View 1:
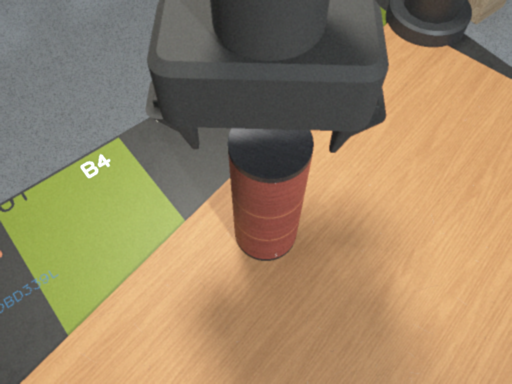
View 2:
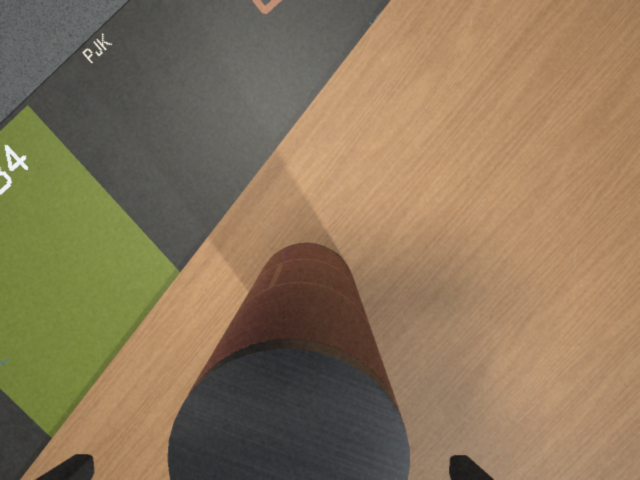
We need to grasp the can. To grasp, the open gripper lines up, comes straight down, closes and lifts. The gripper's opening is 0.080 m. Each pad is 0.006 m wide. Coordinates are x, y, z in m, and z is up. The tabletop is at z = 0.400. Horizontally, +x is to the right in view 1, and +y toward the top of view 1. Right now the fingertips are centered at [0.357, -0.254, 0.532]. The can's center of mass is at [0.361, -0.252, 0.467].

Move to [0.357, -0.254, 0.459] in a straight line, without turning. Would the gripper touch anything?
Yes.
